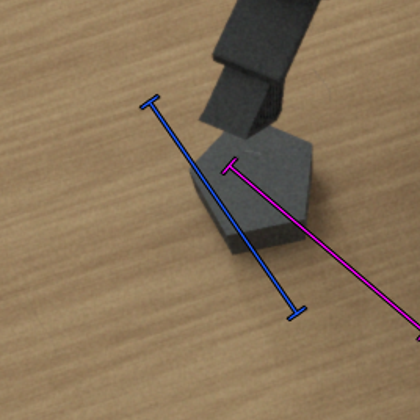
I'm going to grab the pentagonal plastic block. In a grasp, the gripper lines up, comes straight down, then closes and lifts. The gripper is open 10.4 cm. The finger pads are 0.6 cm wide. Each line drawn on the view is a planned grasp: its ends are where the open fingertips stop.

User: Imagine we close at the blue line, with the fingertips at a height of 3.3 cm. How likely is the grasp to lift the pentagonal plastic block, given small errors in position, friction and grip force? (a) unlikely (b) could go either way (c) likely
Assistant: c
